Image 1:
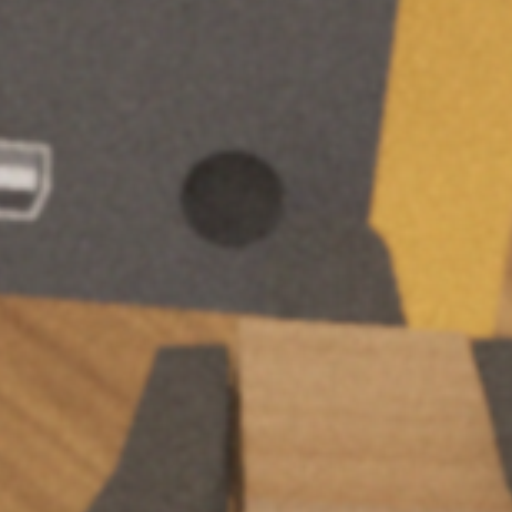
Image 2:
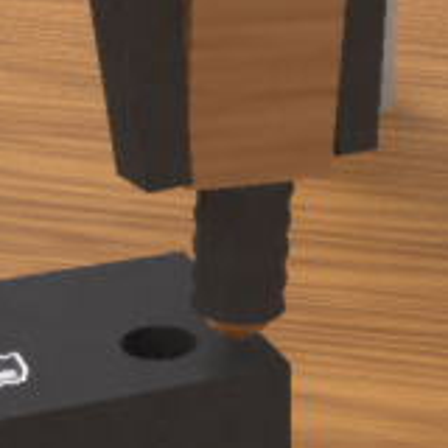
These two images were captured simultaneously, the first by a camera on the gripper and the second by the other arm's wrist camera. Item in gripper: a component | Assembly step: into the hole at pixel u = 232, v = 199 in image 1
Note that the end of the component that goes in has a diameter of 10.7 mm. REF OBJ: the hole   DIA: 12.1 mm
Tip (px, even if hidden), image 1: (325, 249)
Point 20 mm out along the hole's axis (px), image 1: (229, 273)
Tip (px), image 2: (236, 334)
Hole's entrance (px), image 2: (158, 342)
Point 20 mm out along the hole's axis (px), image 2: (153, 220)
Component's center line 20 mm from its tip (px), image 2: (242, 213)
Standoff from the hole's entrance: 1.5 mm
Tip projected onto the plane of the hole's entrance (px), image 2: (236, 342)
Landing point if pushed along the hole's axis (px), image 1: (325, 244)

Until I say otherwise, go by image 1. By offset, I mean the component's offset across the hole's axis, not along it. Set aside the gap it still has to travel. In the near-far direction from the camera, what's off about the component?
It's too far from the camera.

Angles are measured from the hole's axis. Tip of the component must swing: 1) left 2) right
2

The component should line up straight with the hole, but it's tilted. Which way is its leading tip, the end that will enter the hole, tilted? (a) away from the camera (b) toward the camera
b

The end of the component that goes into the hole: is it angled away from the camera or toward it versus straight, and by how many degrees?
Toward the camera, 3°

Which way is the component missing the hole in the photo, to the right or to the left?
It's missing it to the right.

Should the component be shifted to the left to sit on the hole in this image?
Yes
